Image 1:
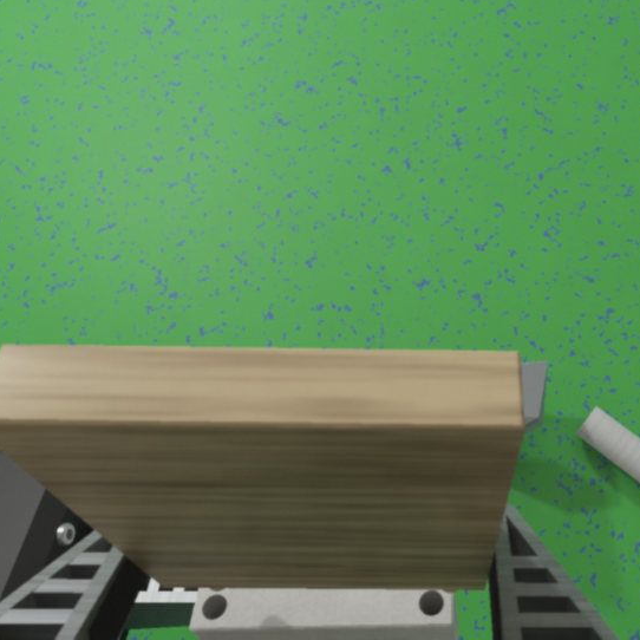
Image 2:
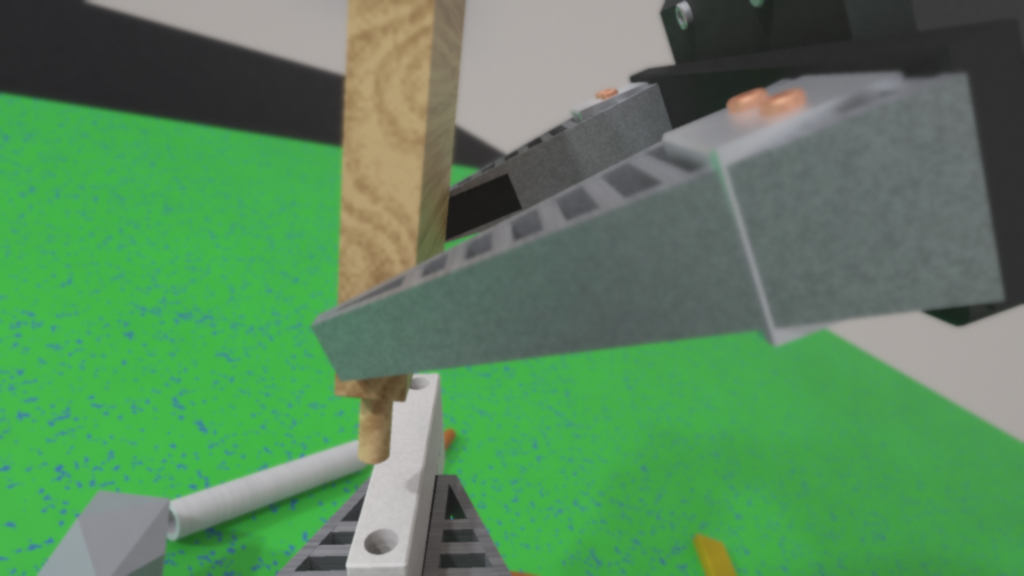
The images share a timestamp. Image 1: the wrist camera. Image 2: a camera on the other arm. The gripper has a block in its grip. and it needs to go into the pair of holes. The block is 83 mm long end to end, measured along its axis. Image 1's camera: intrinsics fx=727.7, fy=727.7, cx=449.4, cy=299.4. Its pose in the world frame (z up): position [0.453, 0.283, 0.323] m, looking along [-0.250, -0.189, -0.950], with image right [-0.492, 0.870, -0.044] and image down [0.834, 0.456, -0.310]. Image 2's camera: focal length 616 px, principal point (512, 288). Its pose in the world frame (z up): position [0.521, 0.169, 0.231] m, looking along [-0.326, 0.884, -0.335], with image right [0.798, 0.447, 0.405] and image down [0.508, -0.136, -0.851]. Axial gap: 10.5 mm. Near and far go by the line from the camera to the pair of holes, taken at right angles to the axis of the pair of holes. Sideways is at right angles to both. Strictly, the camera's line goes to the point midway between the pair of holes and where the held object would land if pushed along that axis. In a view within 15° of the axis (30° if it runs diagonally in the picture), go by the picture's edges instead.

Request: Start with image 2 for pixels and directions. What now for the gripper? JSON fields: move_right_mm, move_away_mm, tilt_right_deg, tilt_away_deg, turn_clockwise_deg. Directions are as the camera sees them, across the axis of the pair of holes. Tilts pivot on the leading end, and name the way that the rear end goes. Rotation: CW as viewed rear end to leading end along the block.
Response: {"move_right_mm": 0.1, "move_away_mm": -4.6, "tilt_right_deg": -8, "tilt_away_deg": -3, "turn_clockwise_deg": 0}
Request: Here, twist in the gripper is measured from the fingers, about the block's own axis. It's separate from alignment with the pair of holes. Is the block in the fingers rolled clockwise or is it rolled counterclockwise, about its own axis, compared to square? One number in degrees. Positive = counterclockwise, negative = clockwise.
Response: 0
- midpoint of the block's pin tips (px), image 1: (335, 580)
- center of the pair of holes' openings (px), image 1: (322, 604)
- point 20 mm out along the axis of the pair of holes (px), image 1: (302, 566)
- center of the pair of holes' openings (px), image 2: (402, 448)
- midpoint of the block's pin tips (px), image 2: (396, 388)
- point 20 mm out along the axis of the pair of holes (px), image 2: (394, 355)
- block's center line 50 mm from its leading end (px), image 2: (415, 118)
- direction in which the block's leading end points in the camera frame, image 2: [-0.12, 0.95, 0.30]
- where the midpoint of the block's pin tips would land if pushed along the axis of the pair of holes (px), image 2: (401, 433)
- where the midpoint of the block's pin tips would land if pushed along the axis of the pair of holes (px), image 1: (343, 599)
